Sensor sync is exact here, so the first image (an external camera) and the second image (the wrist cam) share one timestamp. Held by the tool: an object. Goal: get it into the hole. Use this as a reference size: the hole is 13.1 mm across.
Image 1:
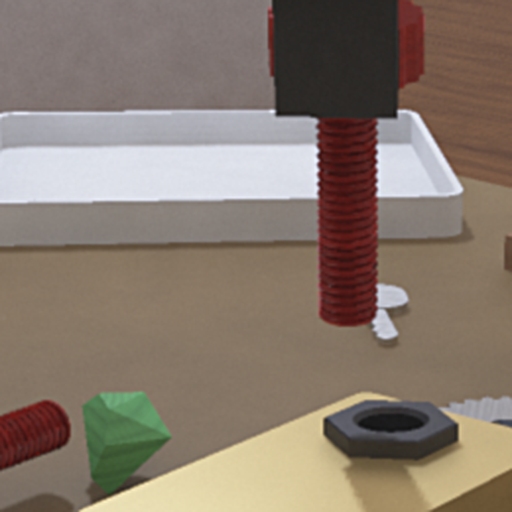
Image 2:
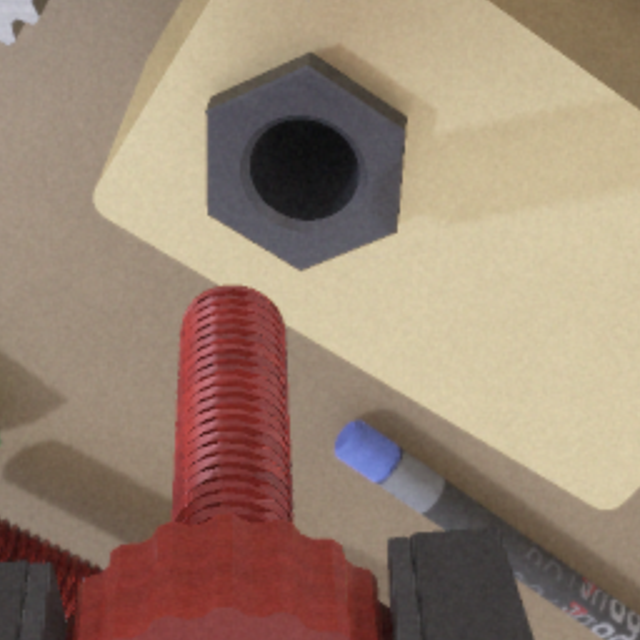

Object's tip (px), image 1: (348, 315)
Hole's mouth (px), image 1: (391, 419)
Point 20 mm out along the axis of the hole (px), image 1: (391, 322)
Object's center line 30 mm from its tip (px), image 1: (347, 171)
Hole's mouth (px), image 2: (303, 175)
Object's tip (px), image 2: (233, 327)
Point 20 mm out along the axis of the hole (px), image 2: (285, 264)
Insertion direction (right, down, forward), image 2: [0.04, -0.68, 0.73]
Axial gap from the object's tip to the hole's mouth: 19.2 mm
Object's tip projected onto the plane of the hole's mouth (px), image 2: (253, 239)
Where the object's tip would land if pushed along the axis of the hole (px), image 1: (348, 407)
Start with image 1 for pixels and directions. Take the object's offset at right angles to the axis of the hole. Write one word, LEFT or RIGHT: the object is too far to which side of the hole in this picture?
LEFT
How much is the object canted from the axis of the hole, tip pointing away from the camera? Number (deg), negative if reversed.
+7.5
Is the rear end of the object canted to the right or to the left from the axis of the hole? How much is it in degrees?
Left, 0.1°
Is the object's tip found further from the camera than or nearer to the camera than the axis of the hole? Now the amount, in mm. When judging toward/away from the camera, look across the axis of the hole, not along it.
Further, 7.0 mm
